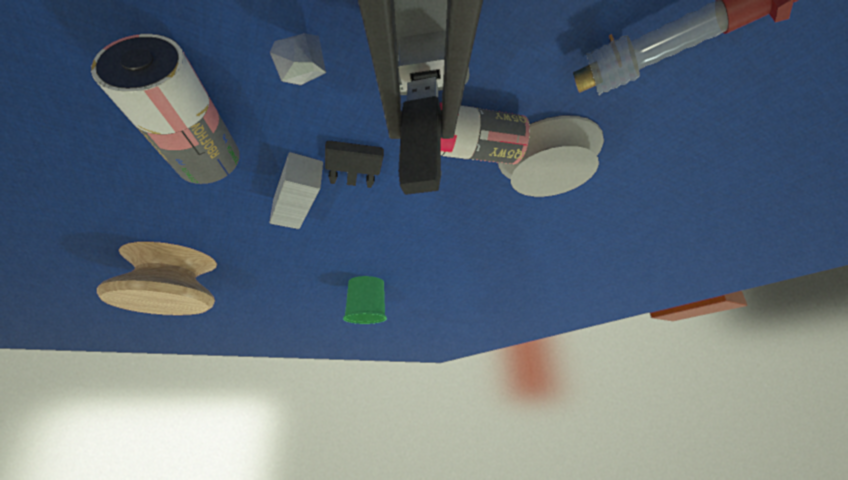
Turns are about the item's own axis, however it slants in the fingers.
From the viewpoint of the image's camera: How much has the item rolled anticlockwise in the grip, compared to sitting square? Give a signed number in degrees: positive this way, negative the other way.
+13.9

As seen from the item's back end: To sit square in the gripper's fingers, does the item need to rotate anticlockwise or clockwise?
clockwise

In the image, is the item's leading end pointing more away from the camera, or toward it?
away

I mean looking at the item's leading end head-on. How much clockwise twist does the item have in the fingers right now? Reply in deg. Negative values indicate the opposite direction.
+13.9
